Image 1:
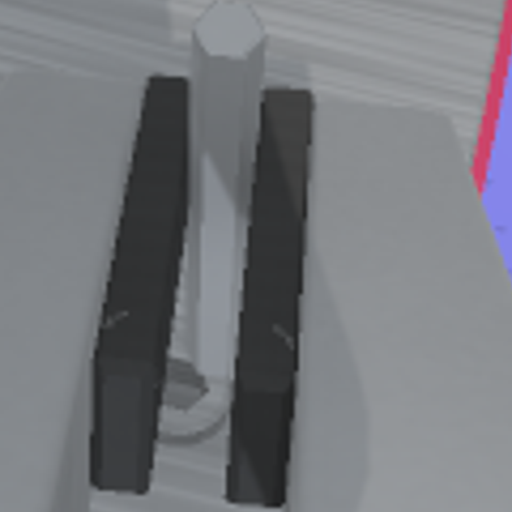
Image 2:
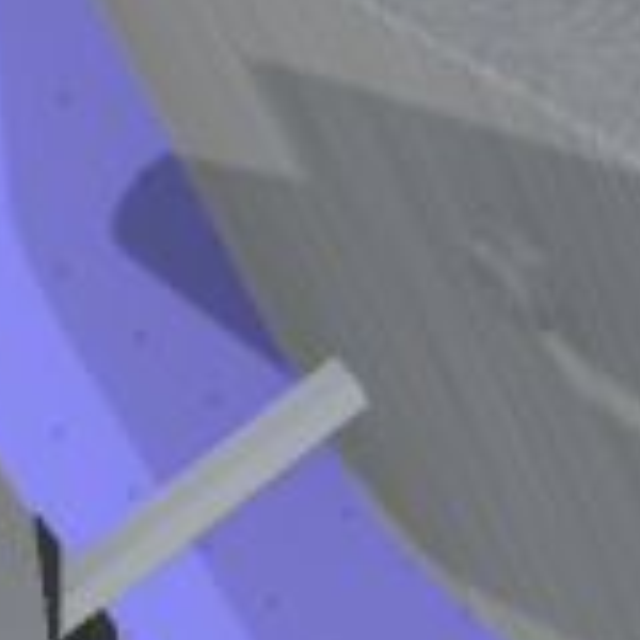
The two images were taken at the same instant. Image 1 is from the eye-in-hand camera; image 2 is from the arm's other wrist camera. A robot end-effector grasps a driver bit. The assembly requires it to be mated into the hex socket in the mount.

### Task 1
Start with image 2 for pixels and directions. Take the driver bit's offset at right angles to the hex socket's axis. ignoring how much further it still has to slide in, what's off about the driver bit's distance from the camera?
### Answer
it's too close

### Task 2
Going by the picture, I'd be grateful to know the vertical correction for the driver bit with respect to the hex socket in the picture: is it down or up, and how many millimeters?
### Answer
Down, 0.8 mm
